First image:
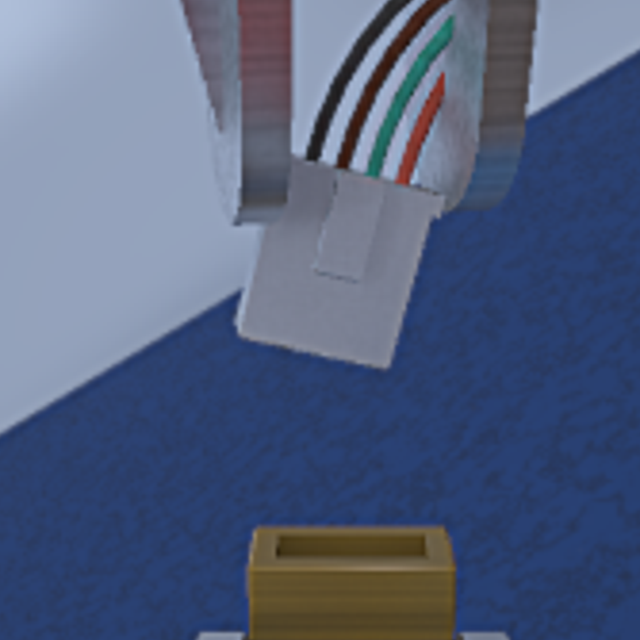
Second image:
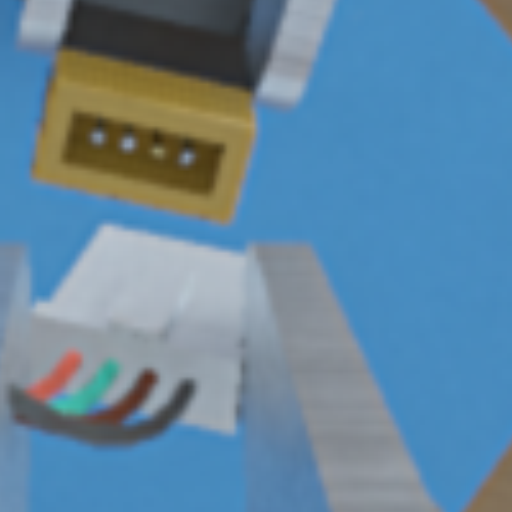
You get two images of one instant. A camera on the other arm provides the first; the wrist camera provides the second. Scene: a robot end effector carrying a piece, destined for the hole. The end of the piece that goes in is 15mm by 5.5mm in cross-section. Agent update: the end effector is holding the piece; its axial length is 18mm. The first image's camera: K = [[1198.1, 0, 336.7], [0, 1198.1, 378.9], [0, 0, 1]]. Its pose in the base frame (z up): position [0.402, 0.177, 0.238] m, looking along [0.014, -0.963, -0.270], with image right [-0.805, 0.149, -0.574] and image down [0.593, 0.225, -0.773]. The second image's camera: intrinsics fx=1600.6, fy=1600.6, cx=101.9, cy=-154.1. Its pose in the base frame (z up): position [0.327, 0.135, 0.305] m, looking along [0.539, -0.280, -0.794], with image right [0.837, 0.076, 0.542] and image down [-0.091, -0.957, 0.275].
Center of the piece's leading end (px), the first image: (310, 347)
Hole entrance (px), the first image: (351, 545)
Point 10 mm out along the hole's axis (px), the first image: (351, 452)
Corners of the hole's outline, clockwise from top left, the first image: (278, 534), (424, 534), (428, 556), (275, 556)
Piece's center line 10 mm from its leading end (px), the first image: (336, 249)
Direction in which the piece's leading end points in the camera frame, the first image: [-0.25, 0.94, 0.25]
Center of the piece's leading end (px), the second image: (185, 271)
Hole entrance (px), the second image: (142, 154)
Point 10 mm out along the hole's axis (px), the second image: (141, 201)
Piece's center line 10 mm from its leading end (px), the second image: (156, 325)
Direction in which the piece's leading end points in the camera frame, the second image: [0.28, -0.19, 0.94]
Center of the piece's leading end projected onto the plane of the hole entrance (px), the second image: (183, 163)
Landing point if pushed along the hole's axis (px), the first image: (311, 545)

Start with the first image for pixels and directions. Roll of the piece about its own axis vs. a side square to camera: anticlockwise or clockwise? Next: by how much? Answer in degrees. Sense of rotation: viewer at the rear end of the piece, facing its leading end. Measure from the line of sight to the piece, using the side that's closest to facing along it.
10° anticlockwise

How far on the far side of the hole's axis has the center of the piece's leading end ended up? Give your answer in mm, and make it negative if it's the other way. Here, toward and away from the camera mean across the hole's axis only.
0.0

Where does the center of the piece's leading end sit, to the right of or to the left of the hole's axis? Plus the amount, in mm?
4.1 mm left

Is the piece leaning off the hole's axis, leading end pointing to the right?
No

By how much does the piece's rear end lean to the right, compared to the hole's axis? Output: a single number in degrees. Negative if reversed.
15

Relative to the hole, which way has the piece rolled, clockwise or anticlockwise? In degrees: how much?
8° anticlockwise

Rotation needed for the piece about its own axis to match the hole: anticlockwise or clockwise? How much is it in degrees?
8° clockwise

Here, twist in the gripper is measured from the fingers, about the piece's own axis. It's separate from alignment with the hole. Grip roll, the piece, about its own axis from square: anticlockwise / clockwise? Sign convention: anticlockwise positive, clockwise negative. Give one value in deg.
-5
